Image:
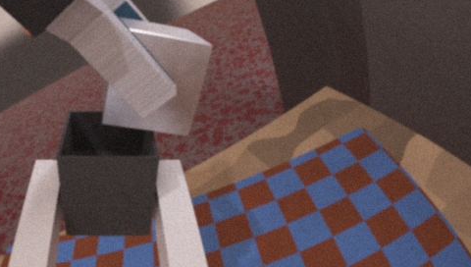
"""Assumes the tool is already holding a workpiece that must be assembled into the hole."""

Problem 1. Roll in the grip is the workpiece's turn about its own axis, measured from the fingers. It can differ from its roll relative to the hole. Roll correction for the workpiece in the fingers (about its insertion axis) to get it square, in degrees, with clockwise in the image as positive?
9.5°
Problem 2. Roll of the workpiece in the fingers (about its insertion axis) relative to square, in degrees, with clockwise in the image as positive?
-9.5°
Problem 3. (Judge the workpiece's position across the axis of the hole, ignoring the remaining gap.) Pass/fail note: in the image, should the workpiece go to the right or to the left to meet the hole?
To the left
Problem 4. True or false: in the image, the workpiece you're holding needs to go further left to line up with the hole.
True
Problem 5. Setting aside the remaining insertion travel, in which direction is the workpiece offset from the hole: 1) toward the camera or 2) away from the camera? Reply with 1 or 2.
2
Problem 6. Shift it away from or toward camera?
Toward
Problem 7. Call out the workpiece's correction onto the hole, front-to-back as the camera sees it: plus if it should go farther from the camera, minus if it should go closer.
-9.3 mm
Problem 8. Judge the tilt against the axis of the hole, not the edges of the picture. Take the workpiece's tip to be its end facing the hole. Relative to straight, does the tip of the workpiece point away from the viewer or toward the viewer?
toward
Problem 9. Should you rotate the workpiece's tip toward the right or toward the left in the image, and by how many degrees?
Toward the right, 8.8°
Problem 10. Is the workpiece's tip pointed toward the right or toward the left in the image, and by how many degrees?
Toward the left, 8.8°
